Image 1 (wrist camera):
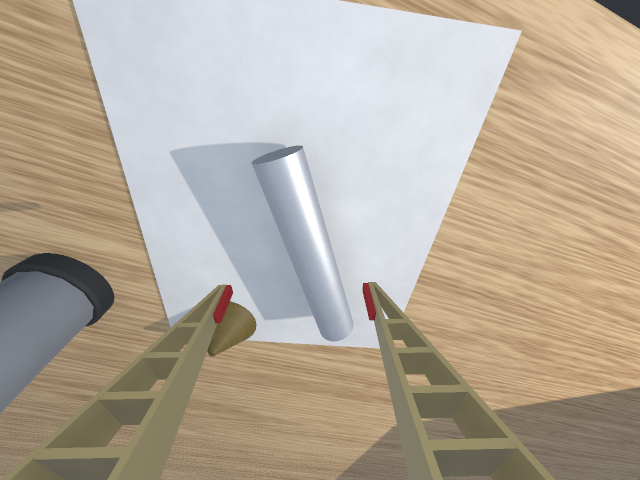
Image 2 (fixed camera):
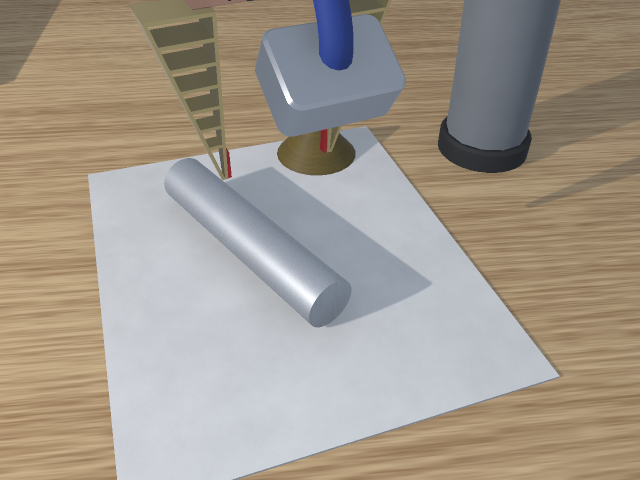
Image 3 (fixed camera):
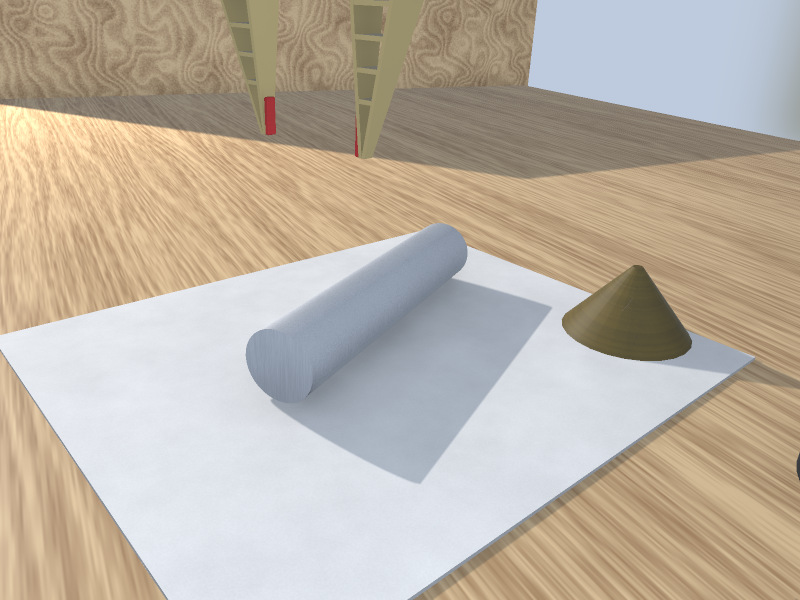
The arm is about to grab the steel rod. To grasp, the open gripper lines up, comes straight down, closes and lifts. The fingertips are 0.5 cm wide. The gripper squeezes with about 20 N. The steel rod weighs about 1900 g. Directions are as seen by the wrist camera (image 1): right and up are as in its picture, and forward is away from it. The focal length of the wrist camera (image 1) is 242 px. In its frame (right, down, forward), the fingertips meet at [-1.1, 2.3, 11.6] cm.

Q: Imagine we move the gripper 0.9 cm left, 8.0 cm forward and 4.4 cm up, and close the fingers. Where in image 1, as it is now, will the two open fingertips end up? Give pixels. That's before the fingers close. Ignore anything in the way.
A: [256, 214] and [333, 213]

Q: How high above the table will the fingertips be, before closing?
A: 2.7 cm

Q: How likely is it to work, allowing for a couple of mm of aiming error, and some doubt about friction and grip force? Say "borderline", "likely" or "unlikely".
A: unlikely

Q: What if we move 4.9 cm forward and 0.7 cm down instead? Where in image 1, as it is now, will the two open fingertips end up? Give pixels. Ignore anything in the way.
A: [258, 284] and [349, 283]

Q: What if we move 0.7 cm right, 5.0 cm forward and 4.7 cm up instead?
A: [269, 204] and [360, 203]

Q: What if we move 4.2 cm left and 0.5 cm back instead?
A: [137, 290] and [272, 288]

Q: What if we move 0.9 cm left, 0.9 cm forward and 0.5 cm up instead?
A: [220, 274] and [341, 272]
